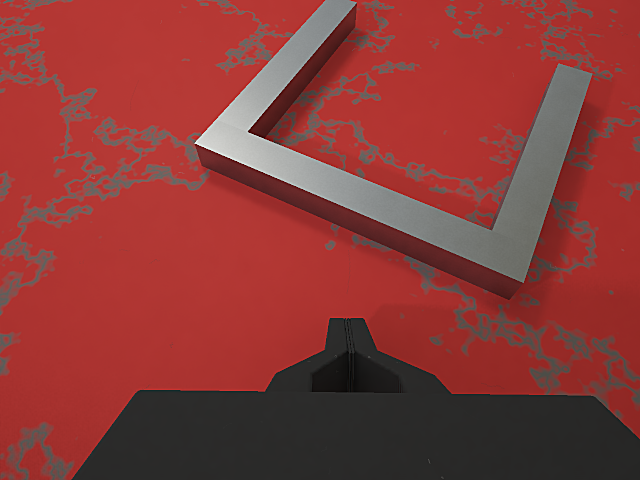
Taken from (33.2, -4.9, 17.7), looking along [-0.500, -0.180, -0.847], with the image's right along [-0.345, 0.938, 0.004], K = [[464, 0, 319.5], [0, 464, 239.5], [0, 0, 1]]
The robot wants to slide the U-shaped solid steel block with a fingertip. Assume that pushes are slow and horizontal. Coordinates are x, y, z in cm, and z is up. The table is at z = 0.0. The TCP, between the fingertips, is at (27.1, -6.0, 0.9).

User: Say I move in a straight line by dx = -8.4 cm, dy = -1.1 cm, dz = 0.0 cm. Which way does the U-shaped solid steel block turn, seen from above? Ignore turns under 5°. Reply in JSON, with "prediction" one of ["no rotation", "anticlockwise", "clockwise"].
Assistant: {"prediction": "no rotation"}
